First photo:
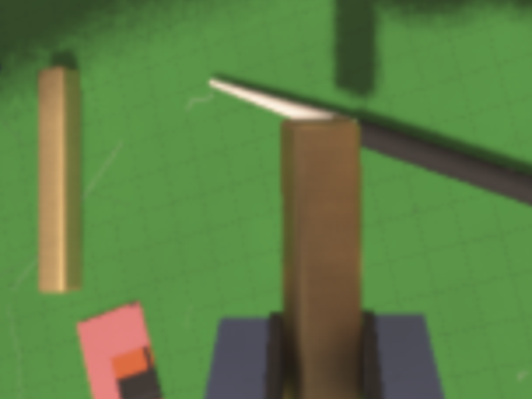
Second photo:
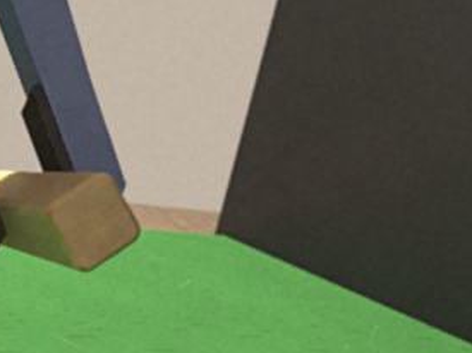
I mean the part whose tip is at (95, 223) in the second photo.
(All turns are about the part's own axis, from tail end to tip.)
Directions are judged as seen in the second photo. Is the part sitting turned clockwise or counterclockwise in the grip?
Counterclockwise
